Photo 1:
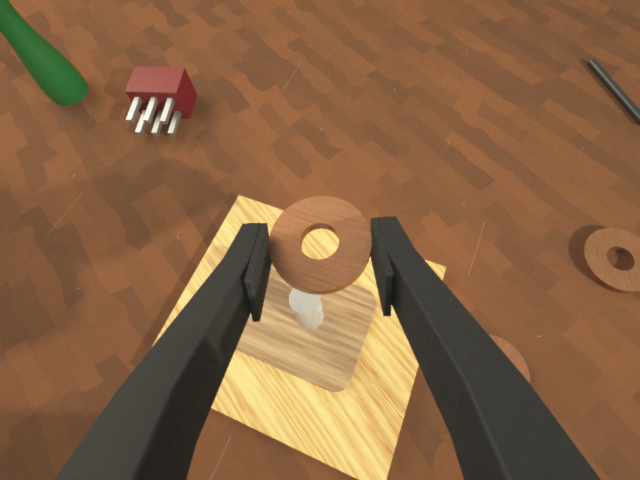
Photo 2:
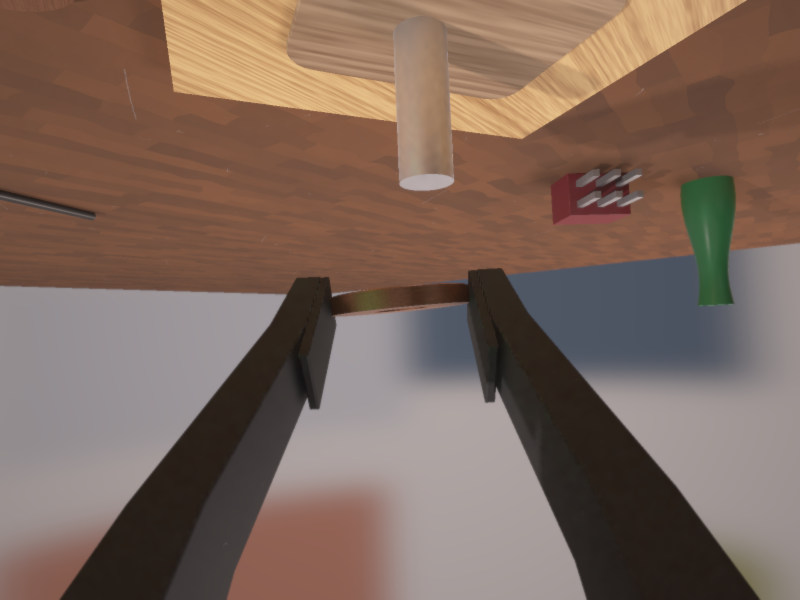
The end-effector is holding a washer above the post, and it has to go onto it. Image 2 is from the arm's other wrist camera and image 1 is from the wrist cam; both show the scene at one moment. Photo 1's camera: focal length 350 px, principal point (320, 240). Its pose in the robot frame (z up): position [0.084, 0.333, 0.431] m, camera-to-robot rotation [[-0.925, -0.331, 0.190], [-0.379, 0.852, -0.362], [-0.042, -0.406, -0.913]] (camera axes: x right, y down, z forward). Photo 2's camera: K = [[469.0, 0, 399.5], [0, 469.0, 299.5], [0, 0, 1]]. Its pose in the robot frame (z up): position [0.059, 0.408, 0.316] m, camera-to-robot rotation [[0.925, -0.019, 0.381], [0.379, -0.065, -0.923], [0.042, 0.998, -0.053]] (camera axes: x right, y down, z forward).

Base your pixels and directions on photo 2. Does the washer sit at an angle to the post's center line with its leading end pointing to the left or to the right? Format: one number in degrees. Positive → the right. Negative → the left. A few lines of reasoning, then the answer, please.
Leading end at (399, 291)
10 mm back along its center line: (402, 327)
If it were straight, that would be at (400, 327)
The difference has a component of 2.0 px to the right
At about 3.57 px/mm, that's 2.0 / 3.57 = 0.6 mm
Its tail end leans asin(0.6 / 10) = 3° that way, so its leading end points to the left
Answer: -3

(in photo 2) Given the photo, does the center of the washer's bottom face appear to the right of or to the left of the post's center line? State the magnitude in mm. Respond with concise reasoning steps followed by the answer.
Leading end at (399, 291), post at (426, 182)
Gap along the axis ≈ 26.7 mm
Pushed straight on, it lands at (395, 198)
Its miss has a component of 32.1 px to the left
Scale that way ≈ 3.71 px/mm
Offset = 32.1 / 3.71 = 8.7 mm
Answer: 8.7 mm left

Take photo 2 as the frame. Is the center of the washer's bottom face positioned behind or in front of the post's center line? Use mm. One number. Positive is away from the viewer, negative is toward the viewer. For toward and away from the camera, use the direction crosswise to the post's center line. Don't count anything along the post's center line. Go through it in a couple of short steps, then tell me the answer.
Photo 2: leading end at (399, 291), post at (426, 182)
Photo 1: leading end at (320, 246), post at (304, 298)
Let g be the gap along the axis, d the offset away from photo 2's camera, and s the offset to the right in photo 2
s ≈ -8.7 mm
In photo 2 it looks 29.3 mm out along the axis: 0.96 g + 0.29 d + 0.01 s = 29.3
In photo 1 it looks 16.9 mm out along the axis: 0.26 g + 0.92 d + 0.28 s = 16.9
Solving: g = 26.5 mm, d = 13.5 mm
Answer: 13.5
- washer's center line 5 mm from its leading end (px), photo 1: (319, 240)
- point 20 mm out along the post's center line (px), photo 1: (300, 285)
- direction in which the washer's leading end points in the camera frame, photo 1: [0.10, 0.40, 0.91]
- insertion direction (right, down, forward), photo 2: [-0.04, -1.00, 0.05]
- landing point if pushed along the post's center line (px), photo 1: (323, 268)

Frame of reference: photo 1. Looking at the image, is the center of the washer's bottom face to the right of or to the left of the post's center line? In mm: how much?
10.7 mm right
